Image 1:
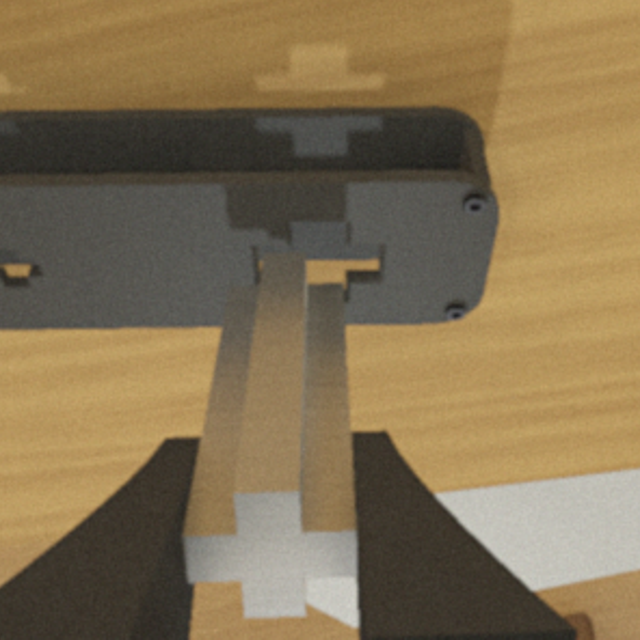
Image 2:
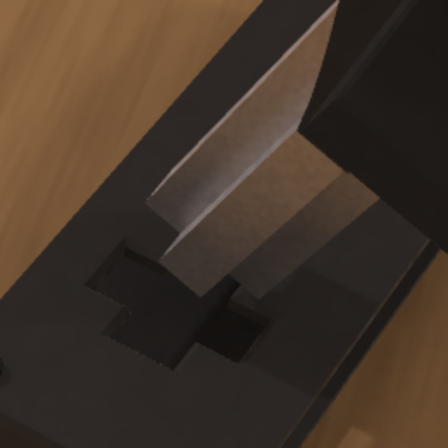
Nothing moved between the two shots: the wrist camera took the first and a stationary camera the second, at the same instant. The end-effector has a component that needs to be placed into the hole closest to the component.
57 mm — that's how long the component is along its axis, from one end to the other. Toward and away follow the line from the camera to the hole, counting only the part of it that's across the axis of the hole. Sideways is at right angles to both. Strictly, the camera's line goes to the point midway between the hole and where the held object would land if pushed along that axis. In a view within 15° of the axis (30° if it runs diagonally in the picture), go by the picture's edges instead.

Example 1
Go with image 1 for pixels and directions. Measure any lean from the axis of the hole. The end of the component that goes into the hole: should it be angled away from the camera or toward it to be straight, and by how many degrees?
Toward the camera, 21°
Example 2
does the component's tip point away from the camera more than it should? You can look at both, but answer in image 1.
yes
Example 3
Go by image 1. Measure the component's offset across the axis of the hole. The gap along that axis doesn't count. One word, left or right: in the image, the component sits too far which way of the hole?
left
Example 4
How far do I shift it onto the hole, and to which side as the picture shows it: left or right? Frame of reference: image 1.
6.1 mm to the right
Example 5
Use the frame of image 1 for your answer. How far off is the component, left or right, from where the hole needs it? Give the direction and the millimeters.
6.1 mm left
